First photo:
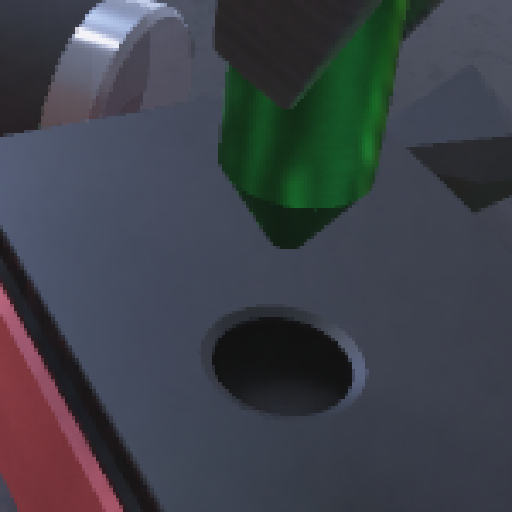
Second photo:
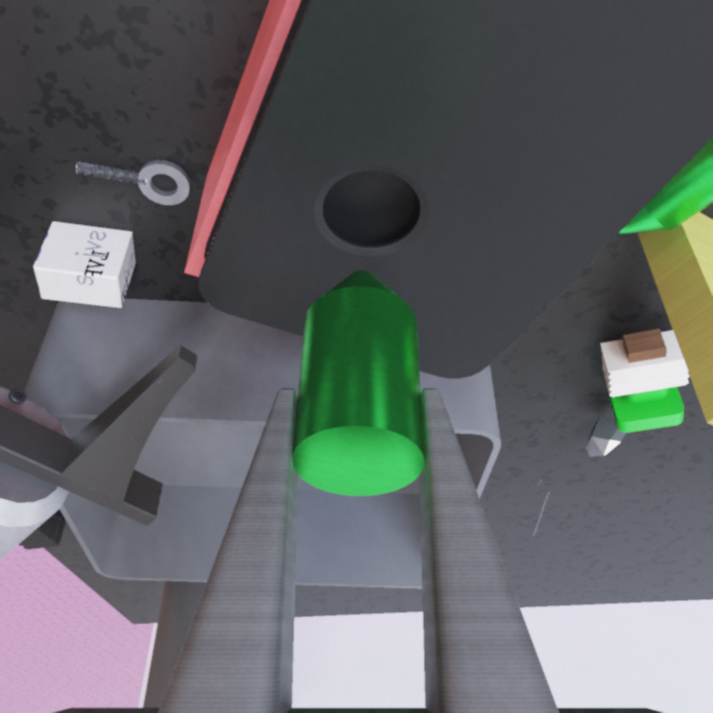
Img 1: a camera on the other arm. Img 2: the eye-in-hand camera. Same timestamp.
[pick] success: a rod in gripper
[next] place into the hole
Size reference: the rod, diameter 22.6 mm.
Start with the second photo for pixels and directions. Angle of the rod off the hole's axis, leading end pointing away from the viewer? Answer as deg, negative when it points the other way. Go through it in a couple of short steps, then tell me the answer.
Leading end at (361, 279)
30 mm back along its center line: (359, 392)
If it were straight, that would be at (360, 394)
The difference has a component of 1.8 px toward the viewer
At about 3.17 px/mm, that's 1.8 / 3.17 = 0.6 mm
Its tail end leans asin(0.6 / 30) = 1° that way, so its leading end points away from the viewer
Final answer: 1
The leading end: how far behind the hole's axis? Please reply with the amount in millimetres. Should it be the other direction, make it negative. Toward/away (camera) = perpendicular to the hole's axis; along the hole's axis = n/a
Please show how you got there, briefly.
The second photo: leading end at (361, 279), hole at (371, 213)
The first photo: leading end at (286, 238), hole at (283, 360)
Let g be the gap along the axis, d the offset away from the second photo's camera, and s the offset to the right in the second photo
s ≈ -2.2 mm
In the second photo it looks 13.7 mm out along the axis: 0.64 g + 0.77 d + 0.01 s = 13.7
In the first photo it looks 17.8 mm out along the axis: 0.74 g - 0.31 d + 0.59 s = 17.8
Solving: g = 24.7 mm, d = -2.7 mm
Final answer: -2.7
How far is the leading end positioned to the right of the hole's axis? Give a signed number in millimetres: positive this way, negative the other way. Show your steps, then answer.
Leading end at (361, 279), hole at (371, 213)
Gap along the axis ≈ 24.6 mm
Pushed straight in, it lands at (362, 205)
Its miss has a component of 9.4 px to the left
Scale that way ≈ 4.24 px/mm
Offset = 9.4 / 4.24 = 2.2 mm
Final answer: -2.2
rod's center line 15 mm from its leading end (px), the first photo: (298, 153)
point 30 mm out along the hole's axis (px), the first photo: (314, 210)
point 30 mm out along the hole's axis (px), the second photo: (372, 306)
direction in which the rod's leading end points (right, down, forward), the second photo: [0.02, -0.76, 0.65]
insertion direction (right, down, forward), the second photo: [0.01, -0.77, 0.63]
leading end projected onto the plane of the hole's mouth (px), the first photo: (263, 359)
